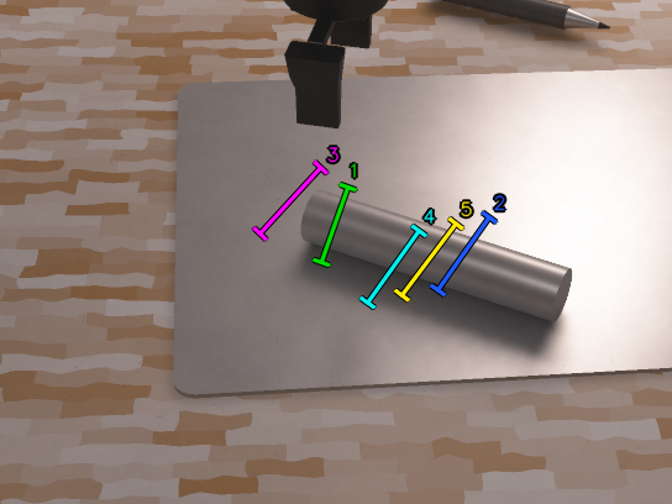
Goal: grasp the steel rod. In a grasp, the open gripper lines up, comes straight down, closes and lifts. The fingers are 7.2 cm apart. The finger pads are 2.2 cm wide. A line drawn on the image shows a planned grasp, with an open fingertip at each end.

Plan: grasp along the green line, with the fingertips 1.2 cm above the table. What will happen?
It swings in the fingers, since they grip too far from its center of mass.
